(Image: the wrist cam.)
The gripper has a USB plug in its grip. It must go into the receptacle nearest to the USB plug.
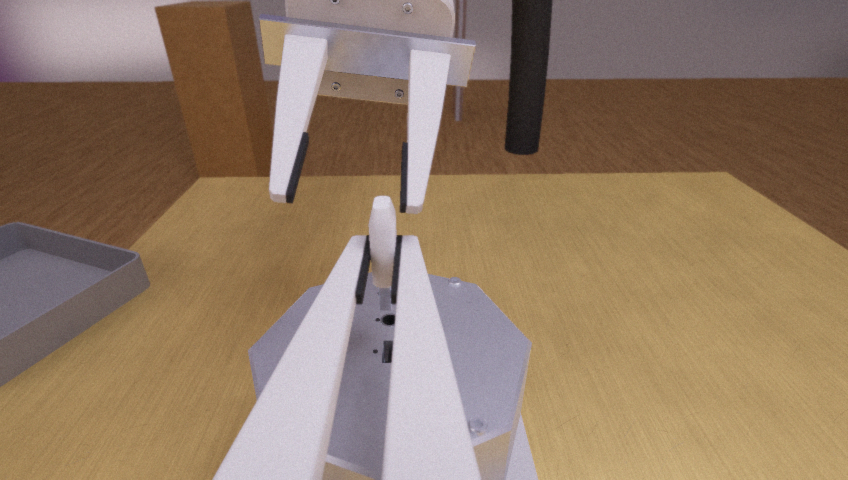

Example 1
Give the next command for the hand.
Roll the USB plug 2° counterclockwise, as seen from its back end. Move the USB plug 0.0050 m closer to the camera. Then push it straight in.
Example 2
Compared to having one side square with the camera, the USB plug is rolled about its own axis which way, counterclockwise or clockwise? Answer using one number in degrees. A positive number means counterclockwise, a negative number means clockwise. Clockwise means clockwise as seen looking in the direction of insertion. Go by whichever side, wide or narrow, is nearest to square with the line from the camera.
-6
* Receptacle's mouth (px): [388, 351]
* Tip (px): [386, 300]
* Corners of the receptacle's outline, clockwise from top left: [382, 340], [395, 340], [394, 362], [381, 363]
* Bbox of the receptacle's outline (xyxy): [381, 340, 395, 363]
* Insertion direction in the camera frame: [0.00, 0.86, 0.51]
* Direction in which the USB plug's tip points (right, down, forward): [0.00, 0.86, 0.51]
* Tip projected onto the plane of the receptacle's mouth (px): [388, 342]
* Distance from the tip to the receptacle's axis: 0.0050 m
